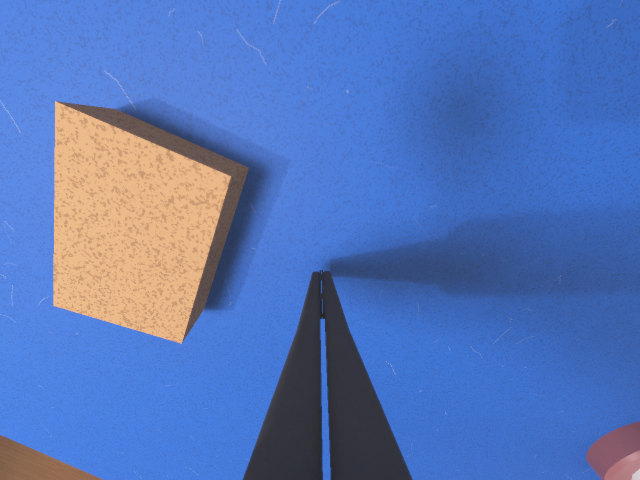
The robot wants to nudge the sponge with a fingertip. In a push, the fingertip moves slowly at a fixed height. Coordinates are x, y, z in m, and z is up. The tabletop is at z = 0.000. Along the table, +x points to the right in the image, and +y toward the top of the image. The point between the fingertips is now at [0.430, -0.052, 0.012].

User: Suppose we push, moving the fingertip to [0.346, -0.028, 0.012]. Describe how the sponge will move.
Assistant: It slides along with almost no turn.
